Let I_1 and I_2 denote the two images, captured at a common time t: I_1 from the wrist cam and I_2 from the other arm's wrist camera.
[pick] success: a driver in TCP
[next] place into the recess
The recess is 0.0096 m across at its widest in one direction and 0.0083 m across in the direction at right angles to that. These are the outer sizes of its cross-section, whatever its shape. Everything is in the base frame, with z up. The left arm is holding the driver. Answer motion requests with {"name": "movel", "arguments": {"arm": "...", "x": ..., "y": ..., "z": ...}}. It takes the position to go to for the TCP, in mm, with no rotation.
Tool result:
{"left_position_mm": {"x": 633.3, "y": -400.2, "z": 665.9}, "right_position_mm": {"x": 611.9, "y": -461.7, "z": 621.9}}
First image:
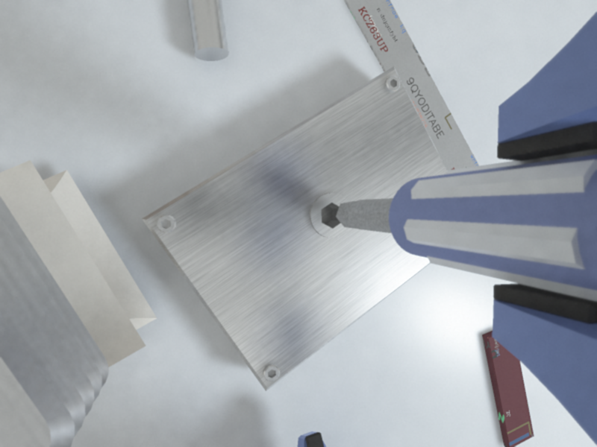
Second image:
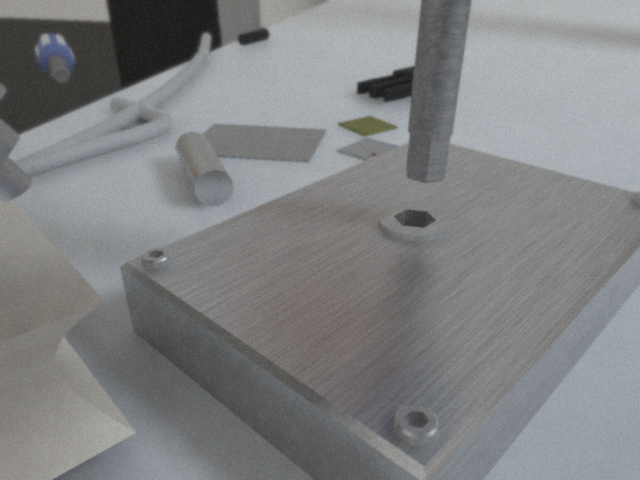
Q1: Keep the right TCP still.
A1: {"name": "movel", "arguments": {"arm": "right", "x": 611.9, "y": -461.7, "z": 621.9}}
